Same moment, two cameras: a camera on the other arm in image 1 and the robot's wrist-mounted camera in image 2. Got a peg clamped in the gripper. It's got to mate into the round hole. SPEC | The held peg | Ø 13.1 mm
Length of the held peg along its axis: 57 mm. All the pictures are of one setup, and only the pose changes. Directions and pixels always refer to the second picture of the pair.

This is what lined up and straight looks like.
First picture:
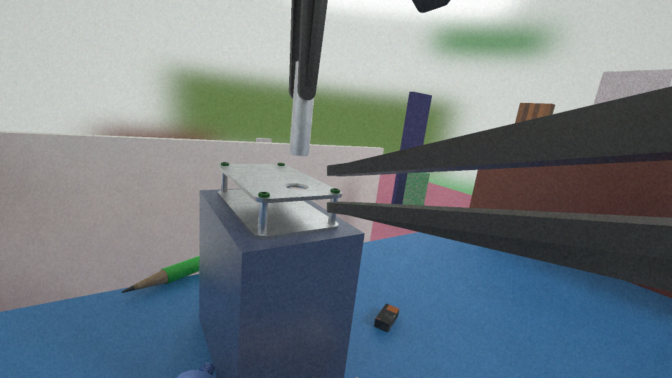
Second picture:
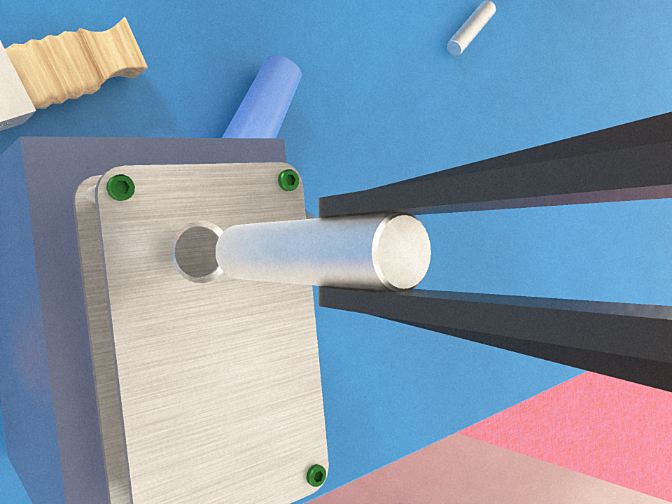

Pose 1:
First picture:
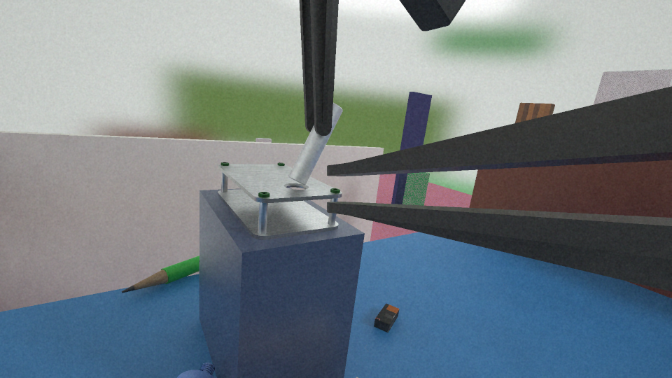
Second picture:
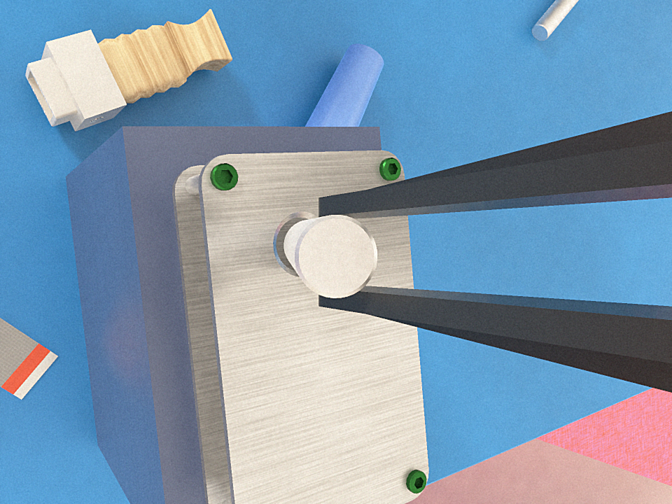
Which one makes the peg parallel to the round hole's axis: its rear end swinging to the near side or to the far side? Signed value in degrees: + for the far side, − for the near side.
24

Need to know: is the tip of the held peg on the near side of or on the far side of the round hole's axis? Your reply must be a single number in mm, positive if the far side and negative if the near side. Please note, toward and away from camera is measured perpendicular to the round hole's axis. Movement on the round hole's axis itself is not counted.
0.0

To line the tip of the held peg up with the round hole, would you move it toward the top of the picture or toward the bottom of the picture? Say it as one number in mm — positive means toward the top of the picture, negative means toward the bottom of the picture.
0.3
